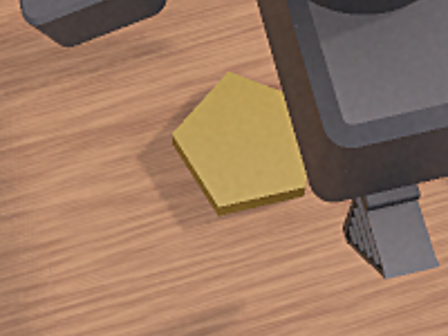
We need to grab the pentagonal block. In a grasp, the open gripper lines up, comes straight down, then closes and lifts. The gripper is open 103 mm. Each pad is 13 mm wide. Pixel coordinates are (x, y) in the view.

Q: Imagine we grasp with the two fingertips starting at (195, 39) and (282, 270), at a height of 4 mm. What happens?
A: It's held firmly, and lifts cleanly.
